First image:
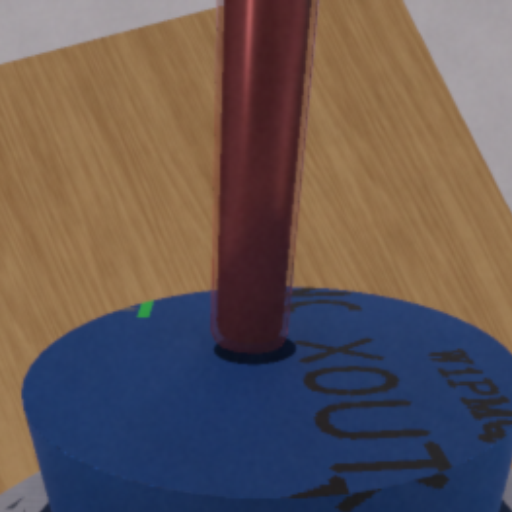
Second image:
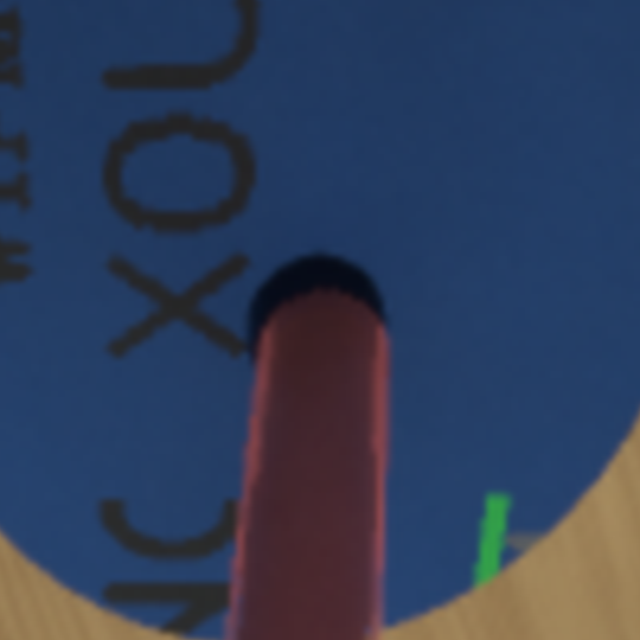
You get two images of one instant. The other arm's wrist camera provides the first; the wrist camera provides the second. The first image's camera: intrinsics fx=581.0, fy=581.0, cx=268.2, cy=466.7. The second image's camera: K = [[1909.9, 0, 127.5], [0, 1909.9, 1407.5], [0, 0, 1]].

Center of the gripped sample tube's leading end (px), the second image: x=323, y=353
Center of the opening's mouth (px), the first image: x=255, y=348
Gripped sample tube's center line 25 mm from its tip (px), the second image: x=307, y=572
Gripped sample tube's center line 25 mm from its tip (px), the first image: x=264, y=62
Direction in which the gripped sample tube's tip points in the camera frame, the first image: [-0.07, 0.83, 0.55]
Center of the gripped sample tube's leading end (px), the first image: x=248, y=339
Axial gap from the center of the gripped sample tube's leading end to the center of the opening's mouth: 0 mm
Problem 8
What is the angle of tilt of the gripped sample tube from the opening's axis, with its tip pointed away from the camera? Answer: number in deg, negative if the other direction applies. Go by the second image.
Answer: 1
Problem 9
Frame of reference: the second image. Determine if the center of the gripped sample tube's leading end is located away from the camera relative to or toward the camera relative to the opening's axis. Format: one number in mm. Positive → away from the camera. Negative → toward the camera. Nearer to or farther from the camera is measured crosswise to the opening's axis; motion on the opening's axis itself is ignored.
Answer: 1
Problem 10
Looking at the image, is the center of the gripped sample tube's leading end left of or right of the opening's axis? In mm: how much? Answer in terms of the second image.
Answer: 0 mm
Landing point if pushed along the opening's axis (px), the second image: x=323, y=350
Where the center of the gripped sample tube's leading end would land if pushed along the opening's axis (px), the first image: x=248, y=343
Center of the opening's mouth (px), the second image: x=315, y=328
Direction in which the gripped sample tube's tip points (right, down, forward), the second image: [0.09, -0.81, 0.57]
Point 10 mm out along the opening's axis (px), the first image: x=252, y=252
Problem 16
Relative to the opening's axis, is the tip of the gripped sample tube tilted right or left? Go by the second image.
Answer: Right
